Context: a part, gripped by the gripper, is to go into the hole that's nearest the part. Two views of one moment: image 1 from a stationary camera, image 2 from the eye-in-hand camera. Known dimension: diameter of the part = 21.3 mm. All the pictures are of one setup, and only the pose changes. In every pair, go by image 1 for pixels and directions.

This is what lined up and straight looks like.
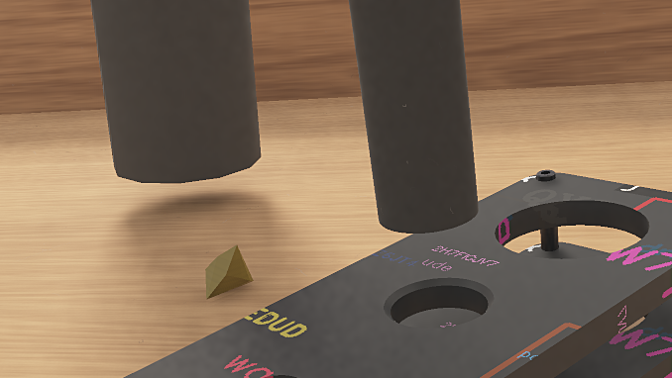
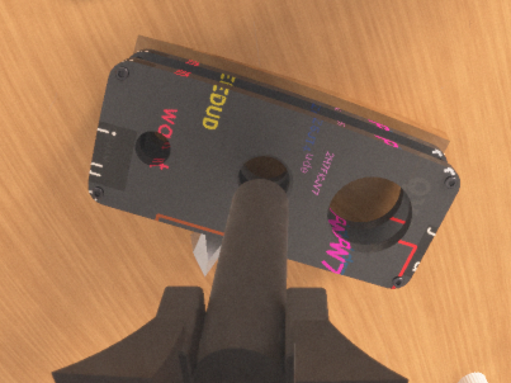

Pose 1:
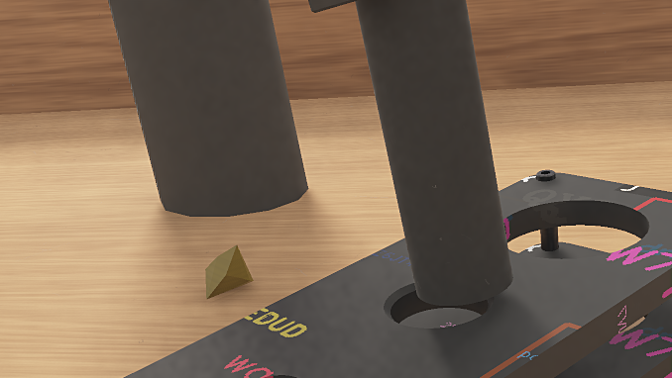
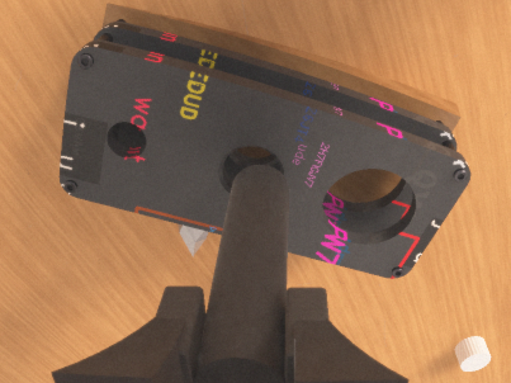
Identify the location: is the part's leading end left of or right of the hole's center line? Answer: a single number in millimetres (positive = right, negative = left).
+6
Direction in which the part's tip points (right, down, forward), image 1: [0.24, 0.91, 0.35]

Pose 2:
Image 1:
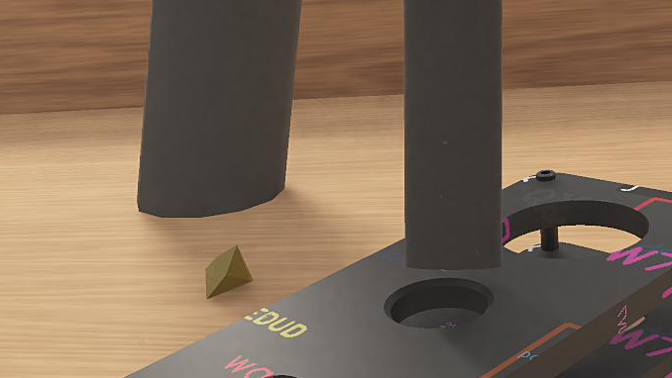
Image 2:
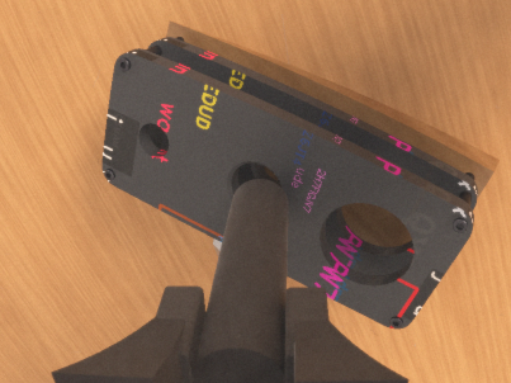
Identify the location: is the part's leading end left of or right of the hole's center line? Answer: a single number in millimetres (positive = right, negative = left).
+4
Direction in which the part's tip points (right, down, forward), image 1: [0.02, 1.00, 0.08]

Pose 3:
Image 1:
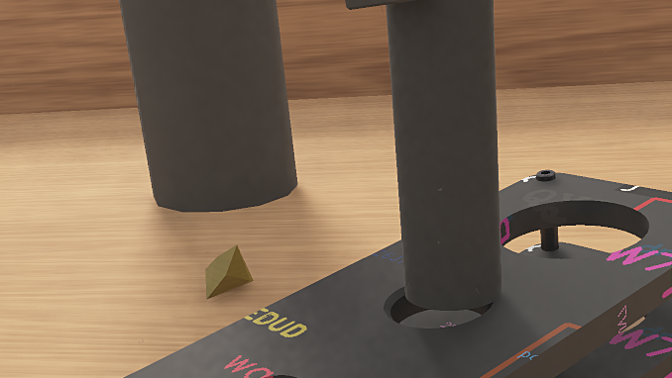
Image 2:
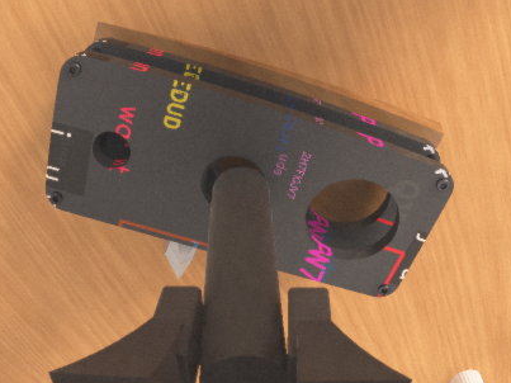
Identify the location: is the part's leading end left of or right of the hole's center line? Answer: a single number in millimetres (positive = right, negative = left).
+4
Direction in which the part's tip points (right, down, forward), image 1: [0.11, 0.93, 0.34]

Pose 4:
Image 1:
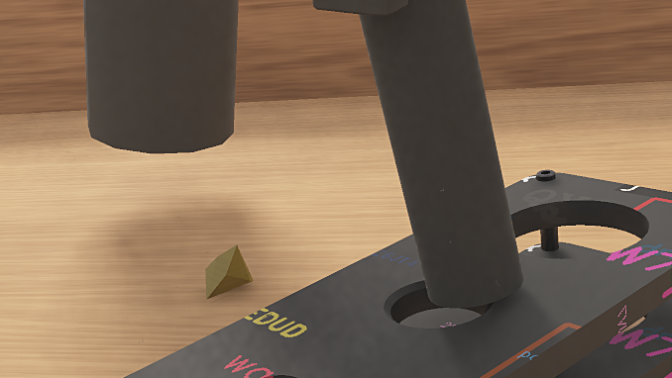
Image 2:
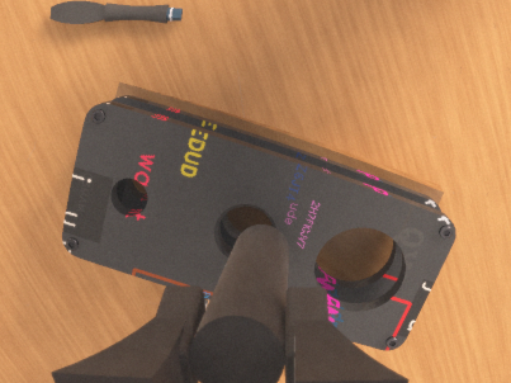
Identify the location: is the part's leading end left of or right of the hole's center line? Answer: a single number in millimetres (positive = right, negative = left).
+9
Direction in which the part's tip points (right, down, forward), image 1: [0.27, 0.90, 0.33]
